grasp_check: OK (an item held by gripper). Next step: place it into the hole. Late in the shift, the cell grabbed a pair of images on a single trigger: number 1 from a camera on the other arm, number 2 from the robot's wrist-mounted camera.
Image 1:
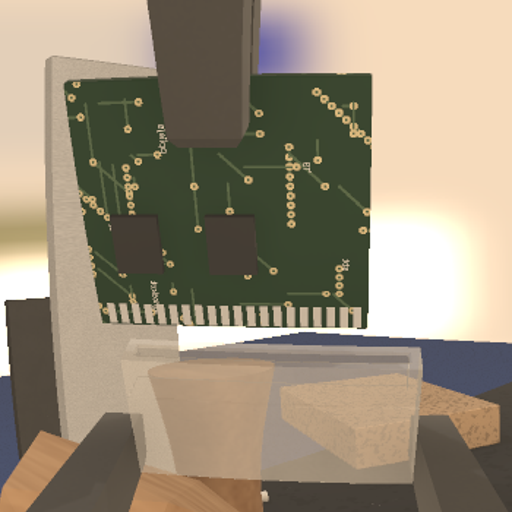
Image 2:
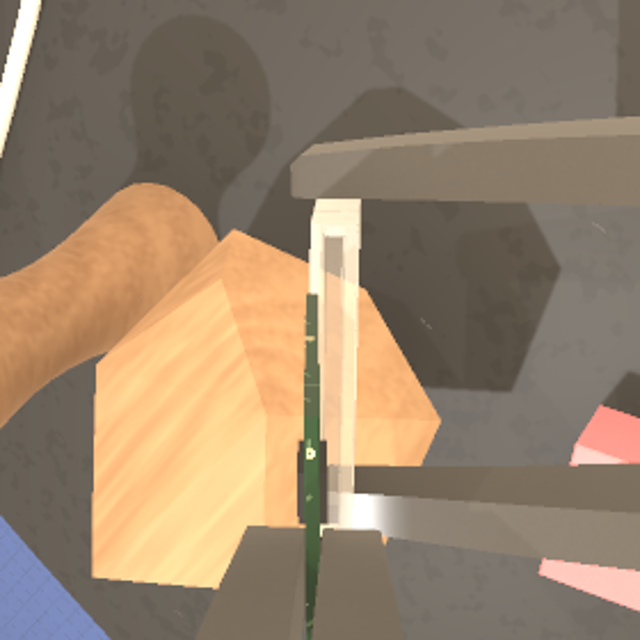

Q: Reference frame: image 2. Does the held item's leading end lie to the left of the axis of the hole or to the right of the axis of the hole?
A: left
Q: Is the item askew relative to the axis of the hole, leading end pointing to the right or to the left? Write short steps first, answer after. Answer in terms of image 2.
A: Leading end at (312, 439)
30 mm back along its center line: (312, 553)
If it were straight, that would be at (297, 550)
The difference has a component of 15.4 px to the right
At about 8.98 px/mm, that's 15.4 / 8.98 = 1.7 mm
Its tail end leans asin(1.7 / 30) = 3° that way, so its leading end points to the left
Answer: left
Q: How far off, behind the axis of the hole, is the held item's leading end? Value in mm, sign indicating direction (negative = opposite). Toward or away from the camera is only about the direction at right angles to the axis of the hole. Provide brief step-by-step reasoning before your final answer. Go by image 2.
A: Image 2: leading end at (312, 439), hole at (331, 388)
Image 1: leading end at (232, 324), hole at (270, 355)
Let g be the gap along the axis, d the offset away from image 2's camera, and s the offset to the right in image 2
s ≈ -1.7 mm
In image 2 it looks 7.2 mm out along the axis: 0.38 g + 0.93 d + 0.01 s = 7.2
In image 1 it looks 4.9 mm out along the axis: 0.83 g + 0.13 d - 0.54 s = 4.9
Solving: g = 3.8 mm, d = 6.2 mm
Answer: 6.2
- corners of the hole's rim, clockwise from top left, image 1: (138, 345), (408, 353), (409, 362), (135, 353)
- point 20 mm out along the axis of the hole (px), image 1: (265, 235)
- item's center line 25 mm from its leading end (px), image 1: (219, 174)
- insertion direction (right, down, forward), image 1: [0.00, 0.91, 0.41]
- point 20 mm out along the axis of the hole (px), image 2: (324, 450)
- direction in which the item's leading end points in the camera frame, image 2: [-0.08, -0.27, 0.96]
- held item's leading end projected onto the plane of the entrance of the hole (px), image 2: (313, 428)
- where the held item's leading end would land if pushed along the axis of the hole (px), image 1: (233, 345)
